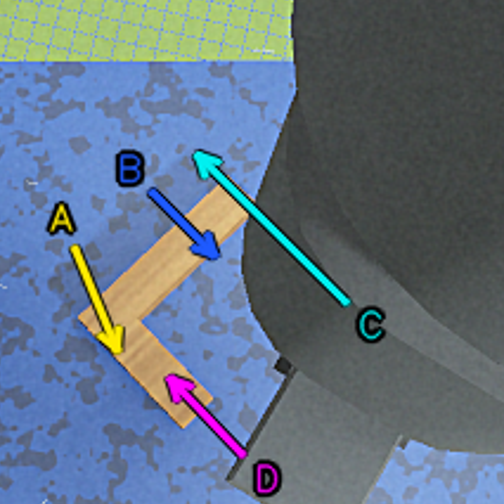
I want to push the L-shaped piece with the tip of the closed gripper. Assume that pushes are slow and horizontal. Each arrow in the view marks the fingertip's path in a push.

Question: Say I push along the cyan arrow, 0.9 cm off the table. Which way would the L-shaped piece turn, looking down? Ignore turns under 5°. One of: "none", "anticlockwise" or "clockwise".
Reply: anticlockwise
